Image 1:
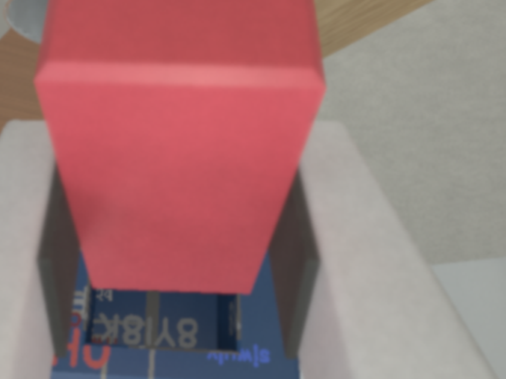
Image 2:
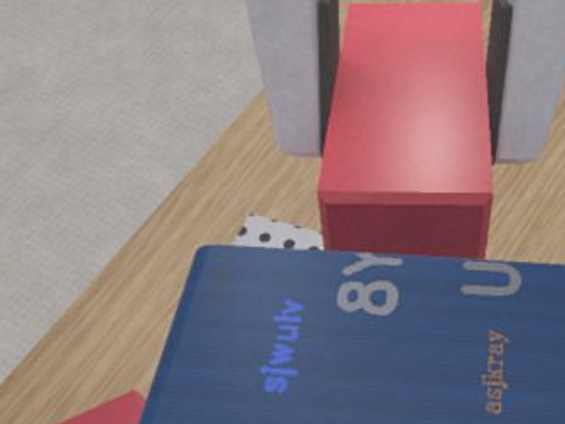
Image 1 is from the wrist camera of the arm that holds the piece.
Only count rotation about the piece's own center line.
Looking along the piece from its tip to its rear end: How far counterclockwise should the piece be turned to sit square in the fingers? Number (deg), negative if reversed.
-2
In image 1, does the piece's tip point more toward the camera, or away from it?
away
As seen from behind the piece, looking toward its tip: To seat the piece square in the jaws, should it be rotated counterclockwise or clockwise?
counterclockwise
